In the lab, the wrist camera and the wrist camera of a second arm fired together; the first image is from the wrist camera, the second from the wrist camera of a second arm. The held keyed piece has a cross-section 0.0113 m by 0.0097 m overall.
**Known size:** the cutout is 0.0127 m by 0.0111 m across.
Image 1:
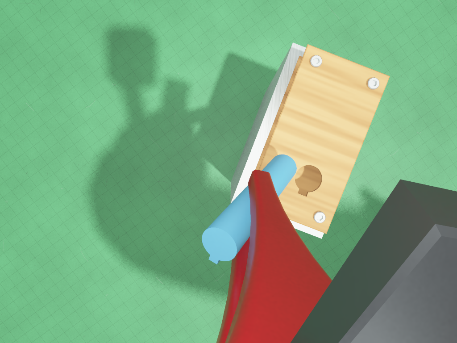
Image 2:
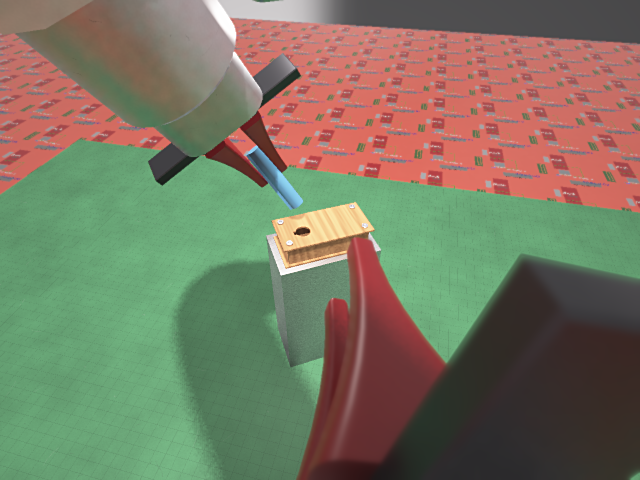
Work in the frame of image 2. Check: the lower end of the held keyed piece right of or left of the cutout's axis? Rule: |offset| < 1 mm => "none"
Left
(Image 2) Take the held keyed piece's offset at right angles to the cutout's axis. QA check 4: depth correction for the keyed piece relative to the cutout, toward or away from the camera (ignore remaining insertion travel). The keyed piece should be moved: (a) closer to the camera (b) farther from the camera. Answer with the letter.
a
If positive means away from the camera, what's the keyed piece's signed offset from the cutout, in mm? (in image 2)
+13 mm
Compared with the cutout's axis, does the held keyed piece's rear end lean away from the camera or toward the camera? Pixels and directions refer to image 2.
Away
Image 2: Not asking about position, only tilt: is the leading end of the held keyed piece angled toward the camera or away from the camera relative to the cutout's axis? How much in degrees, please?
Toward, 10°
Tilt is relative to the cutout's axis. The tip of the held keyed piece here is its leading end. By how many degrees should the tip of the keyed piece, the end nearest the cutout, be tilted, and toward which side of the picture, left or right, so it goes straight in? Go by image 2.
33° to the left
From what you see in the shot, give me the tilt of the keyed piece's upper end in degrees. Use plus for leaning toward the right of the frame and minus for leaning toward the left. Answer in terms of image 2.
-33°
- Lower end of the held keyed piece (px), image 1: [283, 166]
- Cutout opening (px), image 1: [308, 178]
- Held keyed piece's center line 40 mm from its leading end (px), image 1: [236, 223]
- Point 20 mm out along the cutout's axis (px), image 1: [321, 182]
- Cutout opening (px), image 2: [303, 231]
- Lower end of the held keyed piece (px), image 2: [297, 204]
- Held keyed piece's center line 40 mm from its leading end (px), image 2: [262, 161]
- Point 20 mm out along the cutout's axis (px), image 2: [302, 209]
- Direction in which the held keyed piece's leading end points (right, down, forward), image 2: [0.56, 0.68, 0.48]
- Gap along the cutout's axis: 0.015 m
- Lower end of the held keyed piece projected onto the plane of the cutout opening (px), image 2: [298, 220]
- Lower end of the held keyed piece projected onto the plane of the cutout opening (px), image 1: [277, 165]
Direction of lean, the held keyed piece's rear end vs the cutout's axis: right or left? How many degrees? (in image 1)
Left, 26°
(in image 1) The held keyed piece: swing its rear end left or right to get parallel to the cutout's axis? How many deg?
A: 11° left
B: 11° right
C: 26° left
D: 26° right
D
